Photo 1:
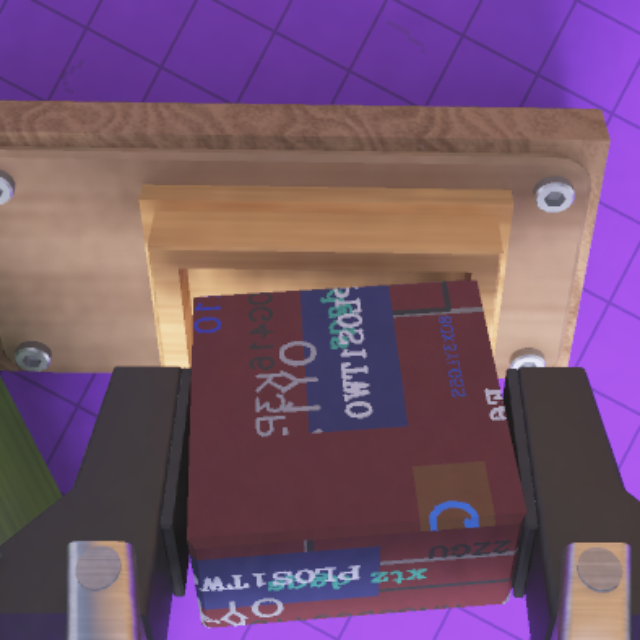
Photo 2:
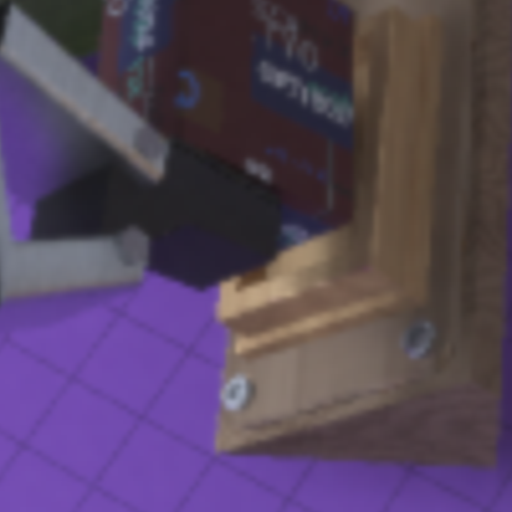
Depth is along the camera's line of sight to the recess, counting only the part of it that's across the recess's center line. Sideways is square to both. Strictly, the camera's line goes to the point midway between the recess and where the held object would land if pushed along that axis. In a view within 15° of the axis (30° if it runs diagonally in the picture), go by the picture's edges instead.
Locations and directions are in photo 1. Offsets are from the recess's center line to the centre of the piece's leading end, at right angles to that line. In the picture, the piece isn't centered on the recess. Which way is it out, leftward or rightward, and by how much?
Rightward, 2 mm
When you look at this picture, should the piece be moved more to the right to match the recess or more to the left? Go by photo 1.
left
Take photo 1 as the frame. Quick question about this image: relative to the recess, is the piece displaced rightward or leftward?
It's displaced rightward.
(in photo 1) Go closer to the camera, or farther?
Farther.
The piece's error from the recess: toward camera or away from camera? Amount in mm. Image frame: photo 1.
Toward camera, 7 mm.
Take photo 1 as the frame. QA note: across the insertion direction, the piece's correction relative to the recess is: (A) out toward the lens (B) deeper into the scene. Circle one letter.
B
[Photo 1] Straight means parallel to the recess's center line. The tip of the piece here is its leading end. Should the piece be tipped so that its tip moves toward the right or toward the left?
Its tip should move toward the right.
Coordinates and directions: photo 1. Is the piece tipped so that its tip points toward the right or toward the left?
Its tip points toward the left.
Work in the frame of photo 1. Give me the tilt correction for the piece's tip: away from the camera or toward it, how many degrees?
Away from the camera, 4°
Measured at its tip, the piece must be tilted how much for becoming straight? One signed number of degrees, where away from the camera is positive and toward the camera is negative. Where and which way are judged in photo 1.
+4°
